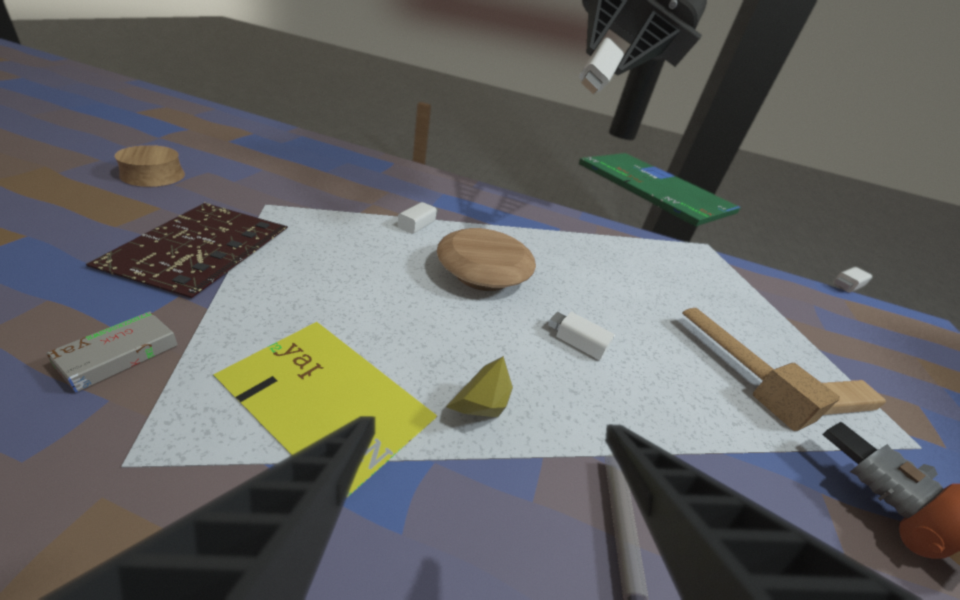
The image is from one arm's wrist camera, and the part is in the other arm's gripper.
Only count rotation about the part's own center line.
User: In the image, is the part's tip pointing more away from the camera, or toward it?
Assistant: toward

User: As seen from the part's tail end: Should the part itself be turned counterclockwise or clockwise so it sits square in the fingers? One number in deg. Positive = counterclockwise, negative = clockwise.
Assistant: -9.9
